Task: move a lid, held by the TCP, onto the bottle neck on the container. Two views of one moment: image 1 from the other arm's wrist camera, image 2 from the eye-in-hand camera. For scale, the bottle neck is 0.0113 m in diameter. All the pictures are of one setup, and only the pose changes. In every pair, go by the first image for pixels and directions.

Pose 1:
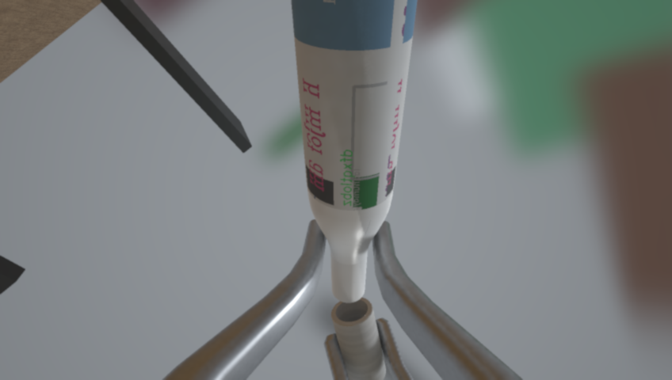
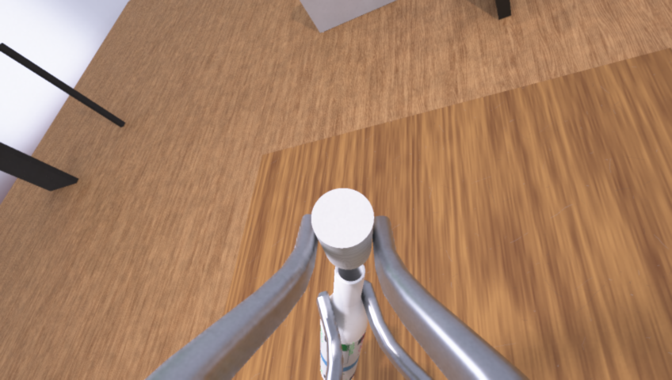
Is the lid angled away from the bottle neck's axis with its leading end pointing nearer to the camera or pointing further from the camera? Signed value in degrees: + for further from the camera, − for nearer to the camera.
18

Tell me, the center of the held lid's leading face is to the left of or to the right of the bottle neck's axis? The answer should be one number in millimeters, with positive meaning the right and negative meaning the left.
1.4

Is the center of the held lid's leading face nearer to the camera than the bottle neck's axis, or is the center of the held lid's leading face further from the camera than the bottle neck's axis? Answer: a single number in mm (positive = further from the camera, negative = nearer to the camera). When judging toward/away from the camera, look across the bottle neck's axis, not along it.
1.0

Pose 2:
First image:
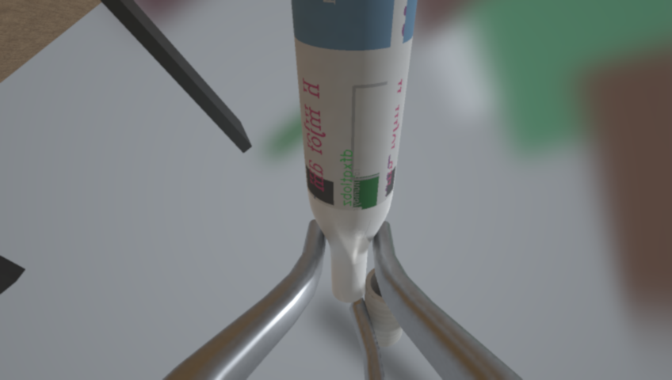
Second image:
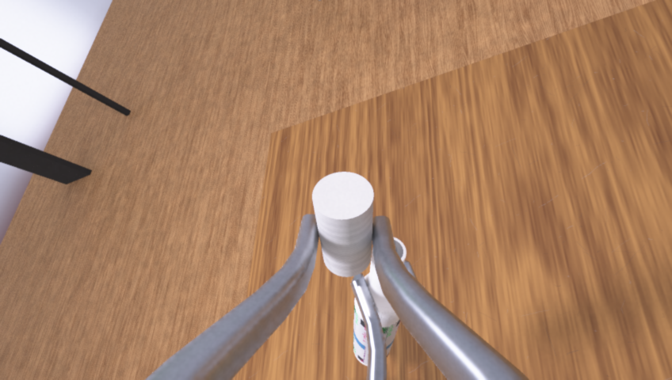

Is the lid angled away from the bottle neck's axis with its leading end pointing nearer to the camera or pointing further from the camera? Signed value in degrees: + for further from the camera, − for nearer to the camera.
-2

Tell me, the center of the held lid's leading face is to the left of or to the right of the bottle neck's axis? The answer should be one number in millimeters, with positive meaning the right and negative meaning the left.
13.3

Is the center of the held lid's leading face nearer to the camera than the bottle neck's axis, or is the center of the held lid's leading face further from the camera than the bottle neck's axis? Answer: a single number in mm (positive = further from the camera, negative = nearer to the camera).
4.4

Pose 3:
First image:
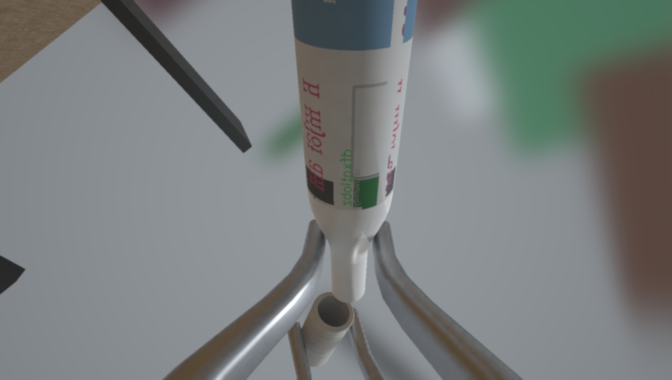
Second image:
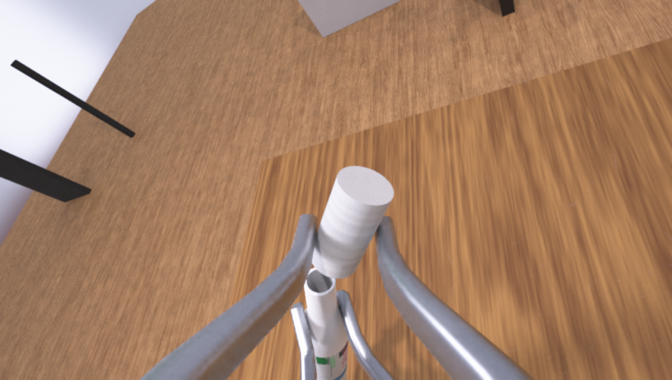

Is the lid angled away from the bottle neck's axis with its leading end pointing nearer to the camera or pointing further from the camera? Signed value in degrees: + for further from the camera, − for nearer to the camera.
-2

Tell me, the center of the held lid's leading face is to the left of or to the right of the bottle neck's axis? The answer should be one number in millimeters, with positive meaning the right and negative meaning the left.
-5.1

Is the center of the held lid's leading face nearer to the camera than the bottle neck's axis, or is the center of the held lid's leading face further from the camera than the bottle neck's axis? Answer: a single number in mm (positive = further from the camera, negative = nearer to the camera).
-0.6

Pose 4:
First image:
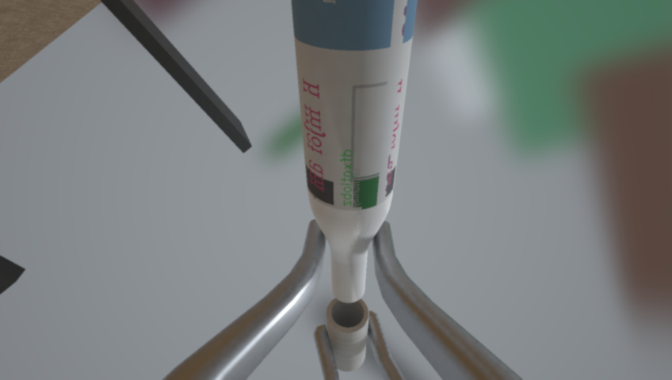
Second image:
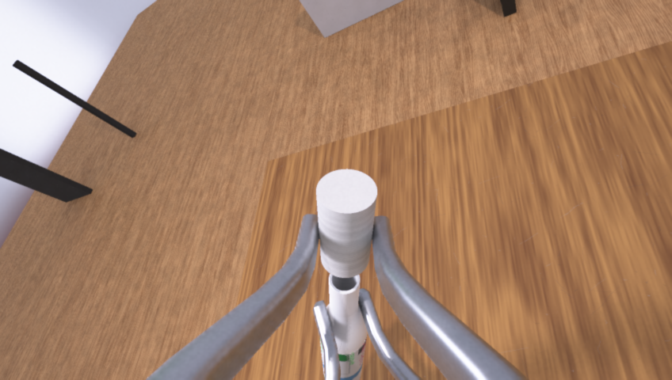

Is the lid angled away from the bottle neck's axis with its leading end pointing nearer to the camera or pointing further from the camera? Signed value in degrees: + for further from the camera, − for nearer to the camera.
0

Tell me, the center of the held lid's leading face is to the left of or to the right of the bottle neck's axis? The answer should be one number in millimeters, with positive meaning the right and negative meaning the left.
0.0

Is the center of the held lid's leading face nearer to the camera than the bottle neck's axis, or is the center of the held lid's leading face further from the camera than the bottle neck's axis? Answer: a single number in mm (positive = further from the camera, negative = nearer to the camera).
0.0
